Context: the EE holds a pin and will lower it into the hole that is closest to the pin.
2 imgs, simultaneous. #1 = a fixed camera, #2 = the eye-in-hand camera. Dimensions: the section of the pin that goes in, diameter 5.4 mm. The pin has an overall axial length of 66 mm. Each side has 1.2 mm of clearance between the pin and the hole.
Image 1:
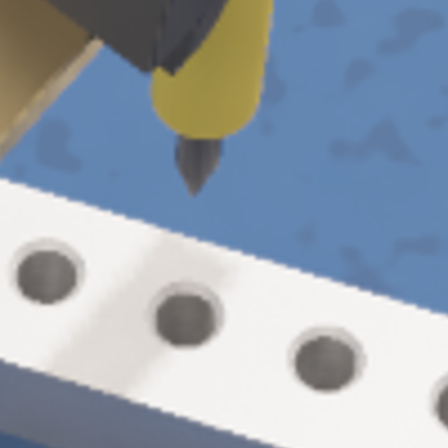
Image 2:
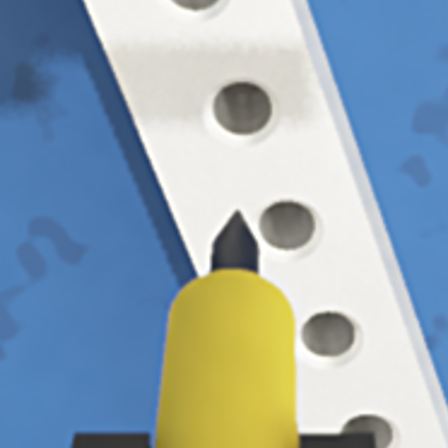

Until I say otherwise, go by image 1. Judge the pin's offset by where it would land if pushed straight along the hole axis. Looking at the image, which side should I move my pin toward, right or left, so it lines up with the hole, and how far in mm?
Right, 0.9 mm
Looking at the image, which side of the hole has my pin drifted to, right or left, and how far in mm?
Left, 0.9 mm
